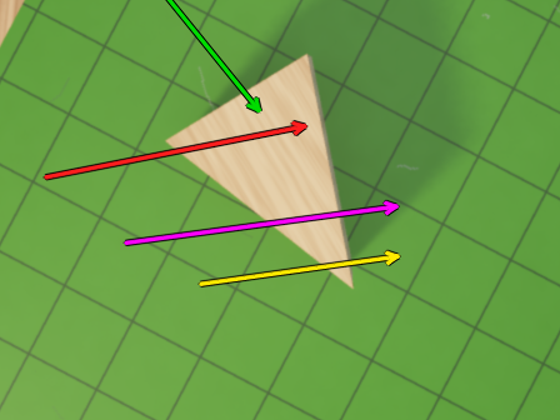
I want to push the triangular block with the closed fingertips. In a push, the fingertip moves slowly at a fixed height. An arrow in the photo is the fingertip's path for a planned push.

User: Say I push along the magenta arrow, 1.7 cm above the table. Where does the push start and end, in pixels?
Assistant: From [126, 242] to [396, 206]

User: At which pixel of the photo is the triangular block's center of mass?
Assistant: [279, 155]

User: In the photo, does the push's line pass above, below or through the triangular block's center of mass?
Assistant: Below it

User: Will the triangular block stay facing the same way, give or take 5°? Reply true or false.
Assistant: false
